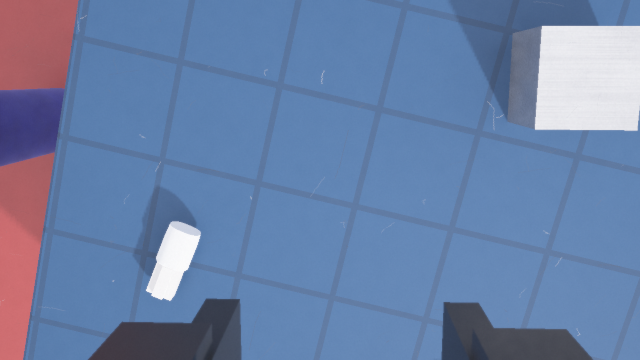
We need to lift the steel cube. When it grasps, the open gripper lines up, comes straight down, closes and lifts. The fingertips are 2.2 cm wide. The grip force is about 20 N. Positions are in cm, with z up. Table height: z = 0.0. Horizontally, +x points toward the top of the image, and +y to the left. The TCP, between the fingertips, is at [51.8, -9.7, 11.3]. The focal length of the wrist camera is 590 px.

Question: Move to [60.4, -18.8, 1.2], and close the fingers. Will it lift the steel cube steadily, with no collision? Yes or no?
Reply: Yes

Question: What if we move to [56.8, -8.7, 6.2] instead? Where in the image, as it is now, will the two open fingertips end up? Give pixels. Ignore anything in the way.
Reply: [235, 123] and [391, 124]

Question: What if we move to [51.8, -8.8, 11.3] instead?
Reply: [206, 336] and [404, 339]
